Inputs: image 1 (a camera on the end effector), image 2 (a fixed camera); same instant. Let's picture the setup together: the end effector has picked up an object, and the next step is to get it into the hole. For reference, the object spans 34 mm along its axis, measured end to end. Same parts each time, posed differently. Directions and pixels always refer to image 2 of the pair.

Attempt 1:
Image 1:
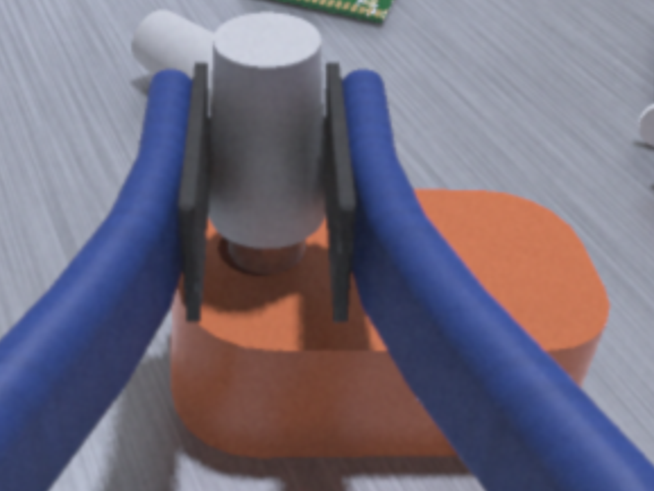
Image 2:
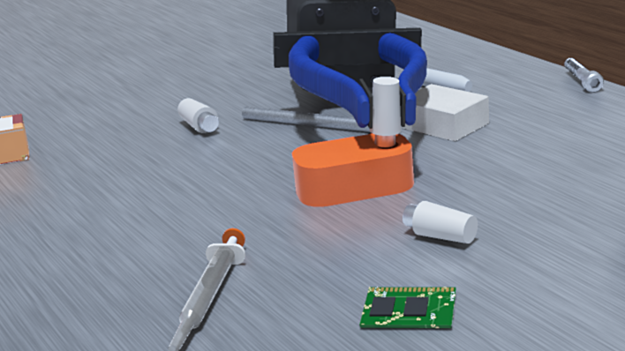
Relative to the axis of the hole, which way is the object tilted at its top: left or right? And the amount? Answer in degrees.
Right, 5 degrees
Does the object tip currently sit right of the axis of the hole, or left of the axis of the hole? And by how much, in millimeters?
Left, 1.5 mm
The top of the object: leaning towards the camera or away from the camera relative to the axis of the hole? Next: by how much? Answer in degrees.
Away, 2 degrees
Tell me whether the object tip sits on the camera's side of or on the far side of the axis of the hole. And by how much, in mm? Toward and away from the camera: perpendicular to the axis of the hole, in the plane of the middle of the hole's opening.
Far side, 0.3 mm
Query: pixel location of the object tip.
(385, 144)

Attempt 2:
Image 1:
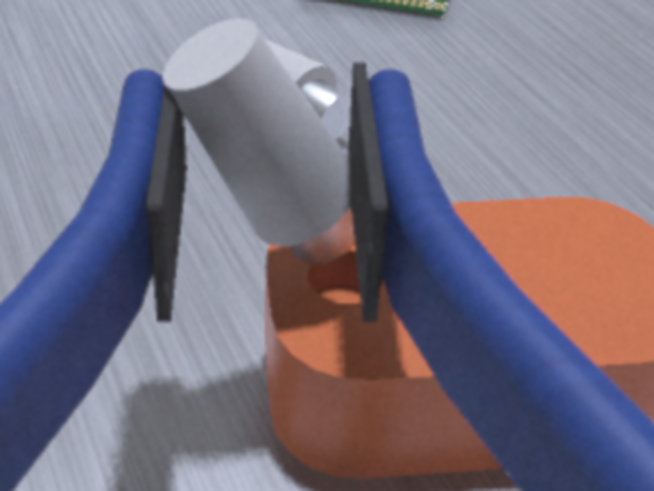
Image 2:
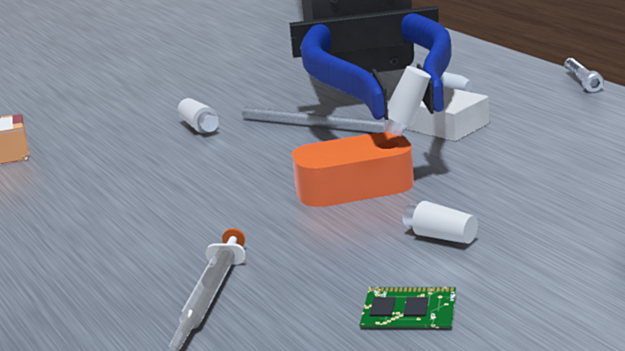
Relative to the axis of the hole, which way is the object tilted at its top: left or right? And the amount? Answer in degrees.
Right, 27 degrees
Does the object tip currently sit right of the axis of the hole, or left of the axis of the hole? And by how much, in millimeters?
Right, 2.8 mm
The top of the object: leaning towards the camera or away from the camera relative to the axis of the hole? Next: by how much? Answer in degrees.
Away, 6 degrees
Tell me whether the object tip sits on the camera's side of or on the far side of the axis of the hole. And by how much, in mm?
Far side, 0.1 mm
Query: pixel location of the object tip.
(392, 131)

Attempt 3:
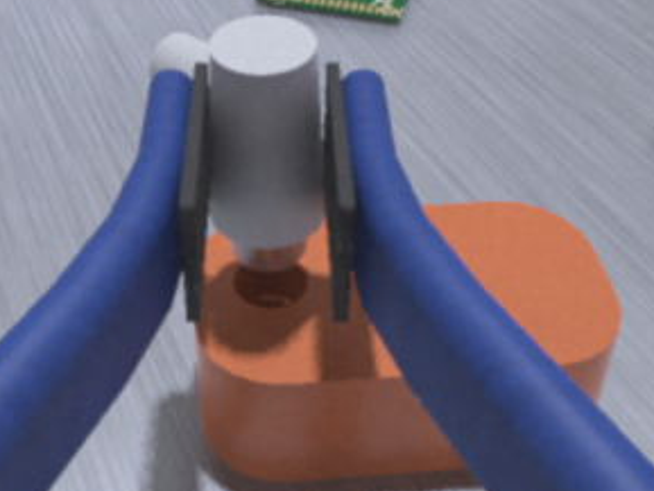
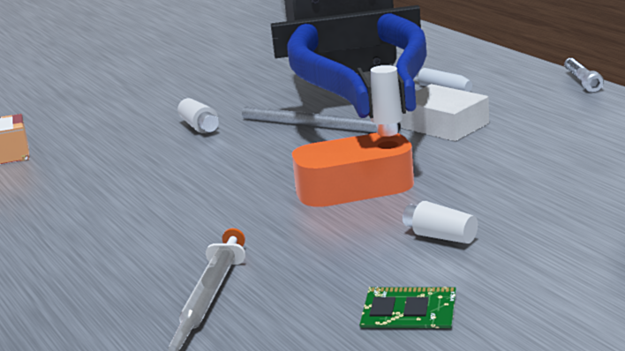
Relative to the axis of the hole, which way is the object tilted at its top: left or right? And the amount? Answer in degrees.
Right, 1 degree
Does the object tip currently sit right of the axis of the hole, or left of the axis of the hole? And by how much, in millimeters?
Right, 0.1 mm
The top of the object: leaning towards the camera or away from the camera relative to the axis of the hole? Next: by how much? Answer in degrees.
Away, 2 degrees
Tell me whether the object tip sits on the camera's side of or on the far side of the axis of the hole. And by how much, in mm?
Camera's side, 0.1 mm
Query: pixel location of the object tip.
(387, 133)

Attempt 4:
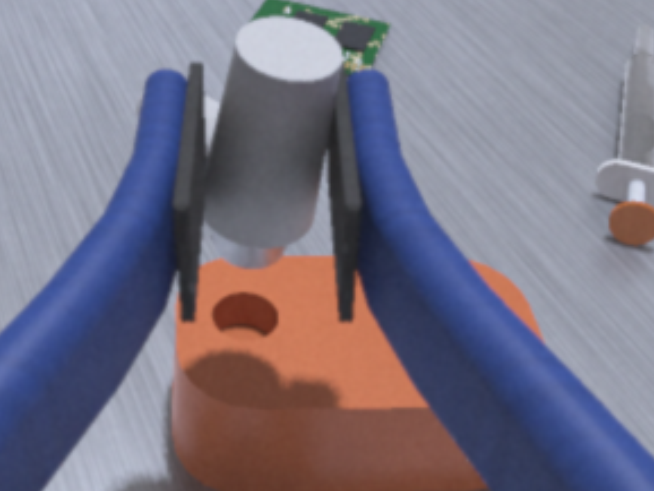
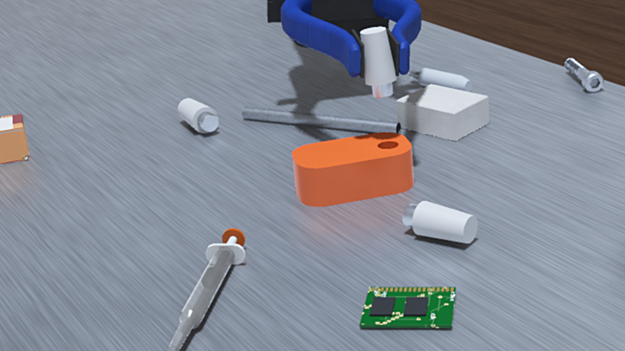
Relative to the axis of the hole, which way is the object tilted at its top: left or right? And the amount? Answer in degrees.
Left, 5 degrees
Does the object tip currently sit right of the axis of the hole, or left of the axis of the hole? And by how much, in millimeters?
Left, 0.6 mm
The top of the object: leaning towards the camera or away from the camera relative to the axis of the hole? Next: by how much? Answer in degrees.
Away, 4 degrees
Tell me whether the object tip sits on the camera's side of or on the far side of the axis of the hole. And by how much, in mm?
Far side, 9.7 mm
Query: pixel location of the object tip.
(383, 94)

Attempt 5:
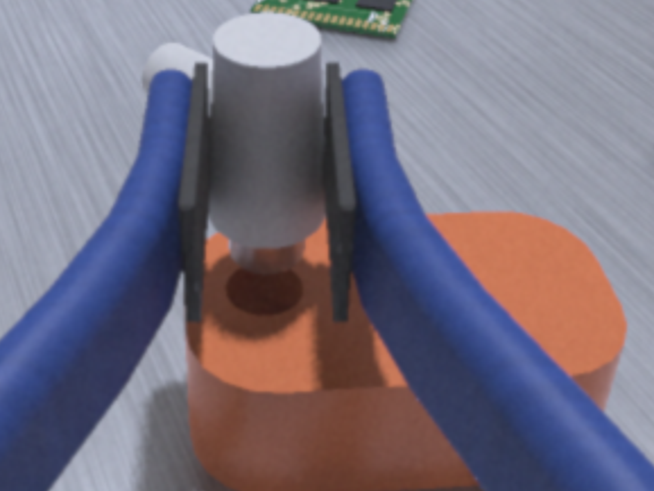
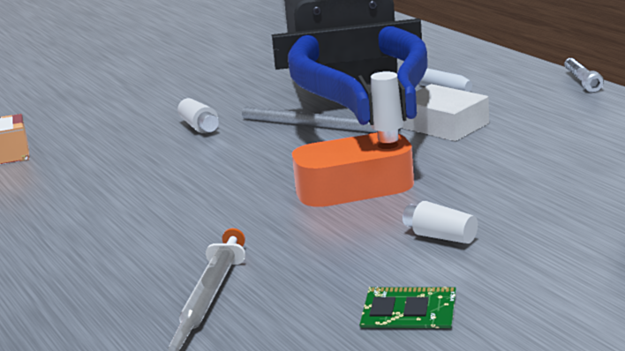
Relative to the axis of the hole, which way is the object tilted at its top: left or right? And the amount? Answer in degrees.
0 degrees
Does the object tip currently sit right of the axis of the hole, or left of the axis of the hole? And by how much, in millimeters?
Right, 0.2 mm
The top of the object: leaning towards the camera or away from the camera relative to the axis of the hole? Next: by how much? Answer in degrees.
Away, 1 degree
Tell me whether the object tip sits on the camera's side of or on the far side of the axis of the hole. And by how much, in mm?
Camera's side, 3.2 mm
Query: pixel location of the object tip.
(388, 139)

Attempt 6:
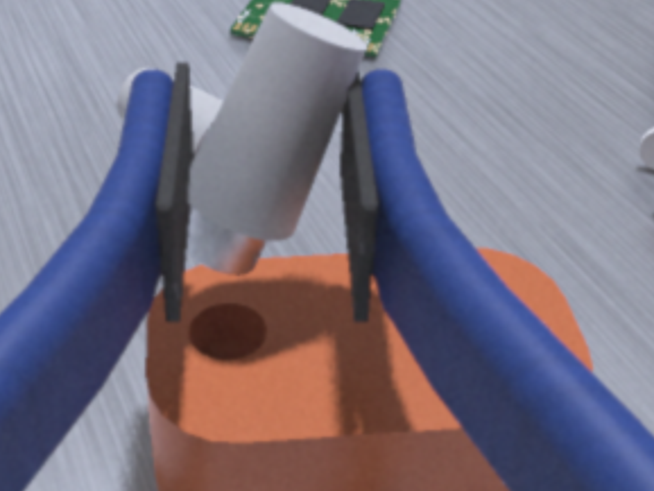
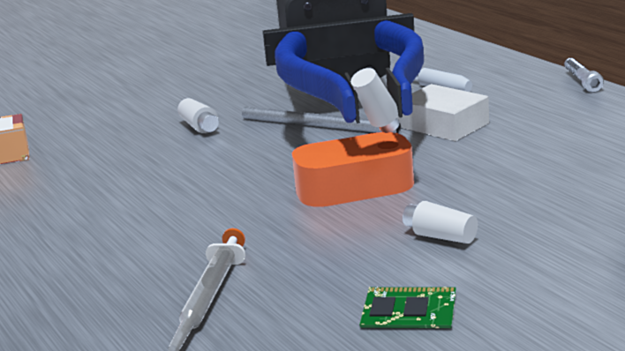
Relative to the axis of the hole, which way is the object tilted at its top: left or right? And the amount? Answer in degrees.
Left, 20 degrees
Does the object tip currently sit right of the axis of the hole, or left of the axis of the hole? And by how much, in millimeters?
Right, 1.7 mm
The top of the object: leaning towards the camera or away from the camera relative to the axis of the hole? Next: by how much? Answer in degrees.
Towards, 19 degrees
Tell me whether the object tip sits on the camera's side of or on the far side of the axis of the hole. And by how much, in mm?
Camera's side, 2.8 mm
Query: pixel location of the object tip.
(390, 125)
